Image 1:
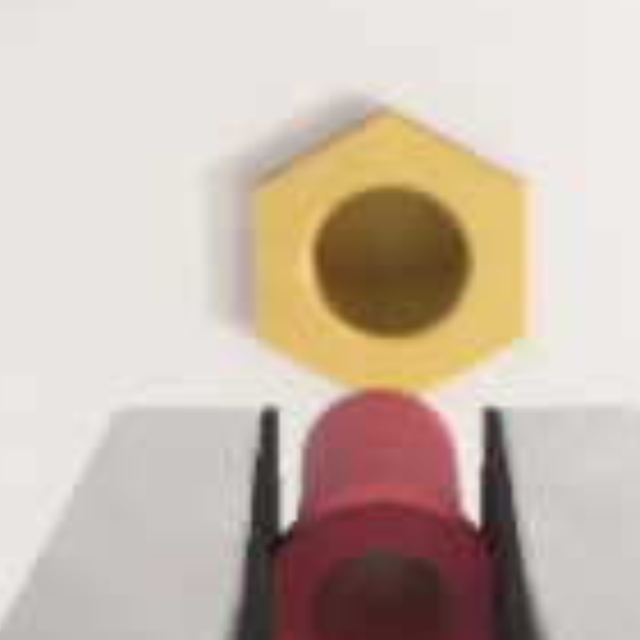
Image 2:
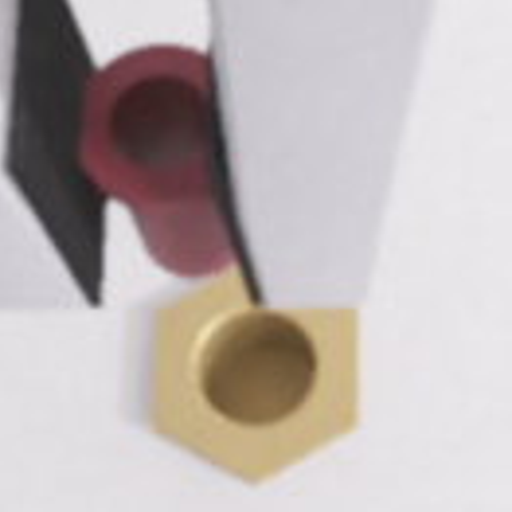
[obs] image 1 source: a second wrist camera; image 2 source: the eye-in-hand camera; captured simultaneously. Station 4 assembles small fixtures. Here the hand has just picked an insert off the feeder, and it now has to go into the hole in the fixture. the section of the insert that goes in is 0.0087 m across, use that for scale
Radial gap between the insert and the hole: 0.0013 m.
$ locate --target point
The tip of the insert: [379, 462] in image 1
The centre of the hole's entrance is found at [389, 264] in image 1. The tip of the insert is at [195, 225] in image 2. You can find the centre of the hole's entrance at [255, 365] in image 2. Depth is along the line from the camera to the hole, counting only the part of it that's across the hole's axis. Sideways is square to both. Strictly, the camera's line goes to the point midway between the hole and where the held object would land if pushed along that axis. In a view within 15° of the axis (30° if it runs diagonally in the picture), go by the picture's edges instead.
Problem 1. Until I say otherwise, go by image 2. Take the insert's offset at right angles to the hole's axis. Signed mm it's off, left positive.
1.0 mm

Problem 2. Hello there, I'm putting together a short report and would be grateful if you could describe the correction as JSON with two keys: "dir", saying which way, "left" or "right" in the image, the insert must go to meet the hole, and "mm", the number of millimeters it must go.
{"dir": "right", "mm": 1.0}

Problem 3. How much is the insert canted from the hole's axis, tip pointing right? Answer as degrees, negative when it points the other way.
0

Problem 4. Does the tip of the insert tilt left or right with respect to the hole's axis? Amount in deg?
0°

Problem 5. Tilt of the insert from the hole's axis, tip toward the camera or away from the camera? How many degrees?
0°
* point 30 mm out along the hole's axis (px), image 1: [395, 417]
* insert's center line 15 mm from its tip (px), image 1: [381, 578]
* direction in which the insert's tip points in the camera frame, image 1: [0.01, -0.25, 0.97]
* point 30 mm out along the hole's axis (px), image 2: [219, 255]
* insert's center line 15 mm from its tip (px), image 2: [168, 146]
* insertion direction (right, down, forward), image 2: [0.00, 0.37, 0.93]
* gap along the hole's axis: 36.8 mm
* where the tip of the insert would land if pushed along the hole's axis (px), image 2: [244, 366]
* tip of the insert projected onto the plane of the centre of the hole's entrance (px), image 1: [374, 265]
